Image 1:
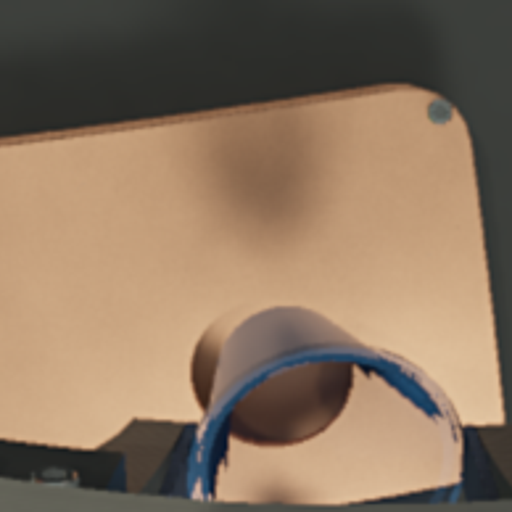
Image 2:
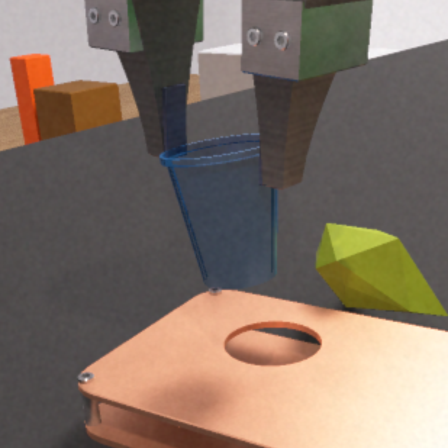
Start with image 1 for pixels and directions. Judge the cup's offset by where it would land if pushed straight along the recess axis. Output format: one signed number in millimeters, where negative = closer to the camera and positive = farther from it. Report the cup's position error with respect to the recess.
-12.0
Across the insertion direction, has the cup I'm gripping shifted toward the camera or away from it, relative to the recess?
It has shifted toward the camera.
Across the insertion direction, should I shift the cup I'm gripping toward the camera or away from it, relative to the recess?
I should shift it away from the camera.
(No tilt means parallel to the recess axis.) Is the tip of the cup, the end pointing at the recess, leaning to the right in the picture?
No
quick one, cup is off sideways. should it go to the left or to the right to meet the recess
to the left
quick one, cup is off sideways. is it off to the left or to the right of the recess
to the right
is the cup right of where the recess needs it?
yes
